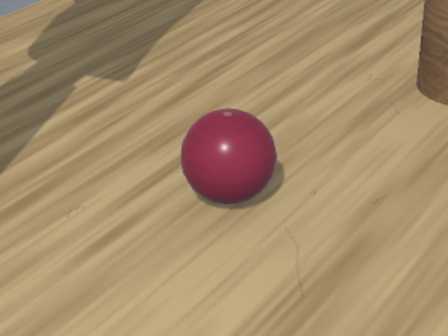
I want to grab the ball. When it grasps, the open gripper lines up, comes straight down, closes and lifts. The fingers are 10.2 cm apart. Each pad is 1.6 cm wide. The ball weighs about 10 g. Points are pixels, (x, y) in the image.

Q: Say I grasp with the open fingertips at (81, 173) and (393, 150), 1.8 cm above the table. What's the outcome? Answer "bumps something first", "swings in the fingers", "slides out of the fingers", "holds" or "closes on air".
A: holds
